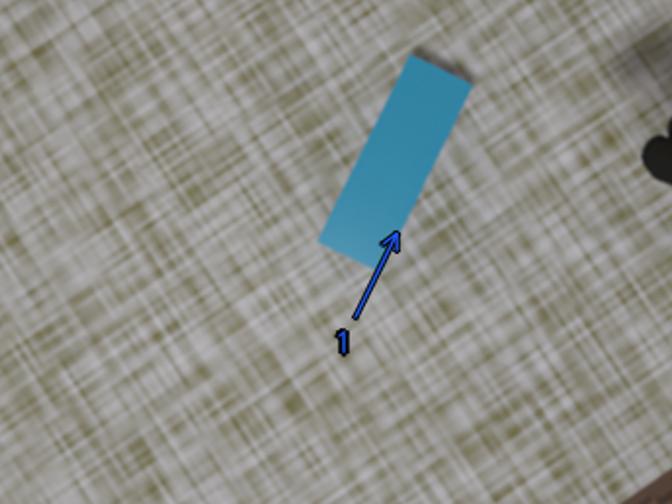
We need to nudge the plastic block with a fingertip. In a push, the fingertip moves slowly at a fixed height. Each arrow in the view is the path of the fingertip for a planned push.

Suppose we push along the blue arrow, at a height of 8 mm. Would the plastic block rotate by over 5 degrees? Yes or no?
Yes

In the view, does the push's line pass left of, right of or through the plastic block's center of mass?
Right of it

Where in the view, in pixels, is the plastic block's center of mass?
[394, 164]

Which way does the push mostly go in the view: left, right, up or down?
up

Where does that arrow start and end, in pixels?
From [355, 317] to [396, 233]
